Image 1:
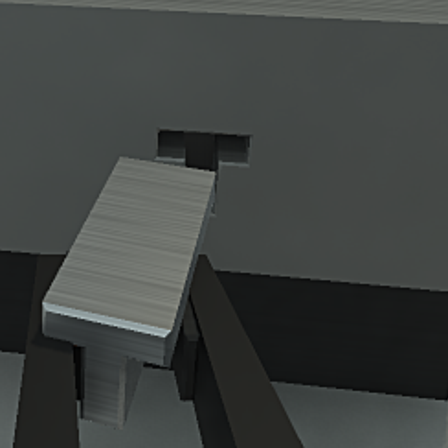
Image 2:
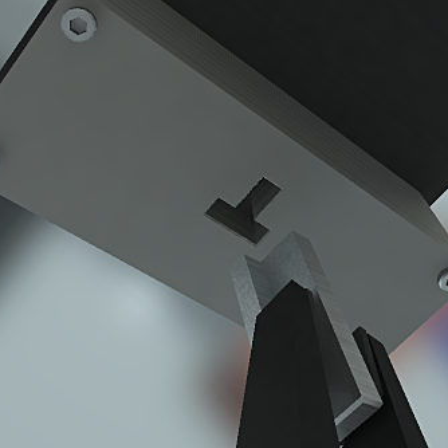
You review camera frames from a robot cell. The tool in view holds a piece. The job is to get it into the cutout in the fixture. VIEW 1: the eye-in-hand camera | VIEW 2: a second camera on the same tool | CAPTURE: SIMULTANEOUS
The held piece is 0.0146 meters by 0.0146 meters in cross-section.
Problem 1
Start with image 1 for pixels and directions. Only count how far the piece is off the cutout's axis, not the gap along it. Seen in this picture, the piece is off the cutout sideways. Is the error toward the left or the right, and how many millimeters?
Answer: Toward the left, 6 mm
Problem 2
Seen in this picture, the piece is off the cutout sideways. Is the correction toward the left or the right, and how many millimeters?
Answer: Toward the right, 6 mm
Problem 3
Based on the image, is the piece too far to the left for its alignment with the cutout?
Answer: Yes
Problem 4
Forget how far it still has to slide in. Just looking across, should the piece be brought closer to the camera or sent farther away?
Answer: farther away
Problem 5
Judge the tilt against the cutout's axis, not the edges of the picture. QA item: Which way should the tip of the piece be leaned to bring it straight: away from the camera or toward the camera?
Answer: The tip should be leaned 2° toward the camera.
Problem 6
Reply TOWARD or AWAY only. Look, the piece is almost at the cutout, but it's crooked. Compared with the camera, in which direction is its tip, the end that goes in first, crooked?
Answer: AWAY
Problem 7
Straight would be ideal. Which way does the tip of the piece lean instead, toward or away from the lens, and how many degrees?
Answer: Away from the lens, 2°
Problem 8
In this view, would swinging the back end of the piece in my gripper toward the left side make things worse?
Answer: Yes
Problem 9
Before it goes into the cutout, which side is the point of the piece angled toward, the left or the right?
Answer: It's angled toward the right.
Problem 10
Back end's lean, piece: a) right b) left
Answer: b
